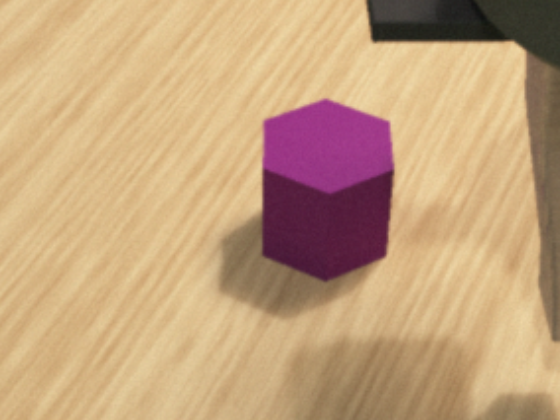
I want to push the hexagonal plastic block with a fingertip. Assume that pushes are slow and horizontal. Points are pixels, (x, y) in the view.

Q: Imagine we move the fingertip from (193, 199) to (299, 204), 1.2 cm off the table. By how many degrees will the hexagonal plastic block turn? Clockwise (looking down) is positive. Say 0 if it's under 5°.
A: 0
